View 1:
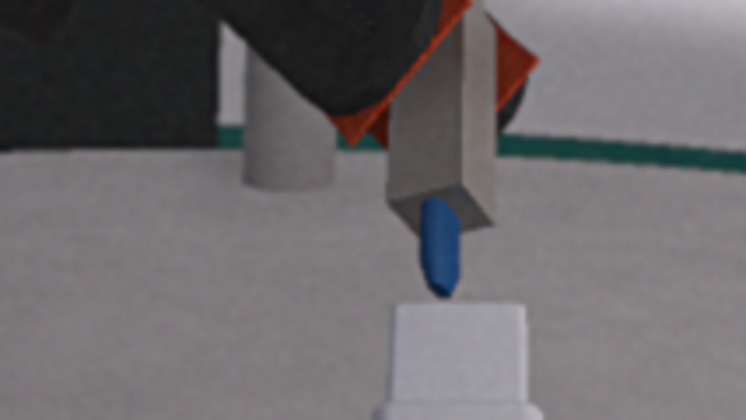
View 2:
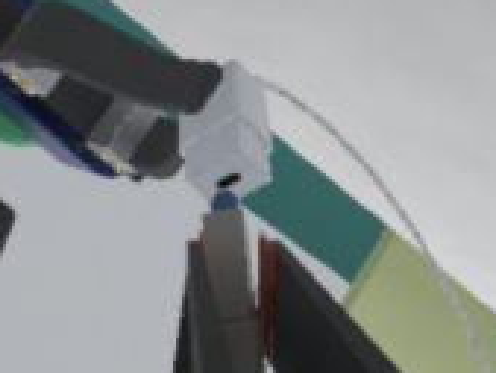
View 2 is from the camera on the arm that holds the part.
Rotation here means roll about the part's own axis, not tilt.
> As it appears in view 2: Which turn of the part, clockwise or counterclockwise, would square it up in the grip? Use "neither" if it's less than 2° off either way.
clockwise

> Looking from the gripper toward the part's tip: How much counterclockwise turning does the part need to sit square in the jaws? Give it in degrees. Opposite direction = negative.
-16

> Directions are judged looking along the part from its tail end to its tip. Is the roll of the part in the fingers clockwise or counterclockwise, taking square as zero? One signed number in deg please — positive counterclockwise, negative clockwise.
16

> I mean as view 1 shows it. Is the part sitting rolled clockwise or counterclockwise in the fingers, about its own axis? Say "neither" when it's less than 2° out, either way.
clockwise
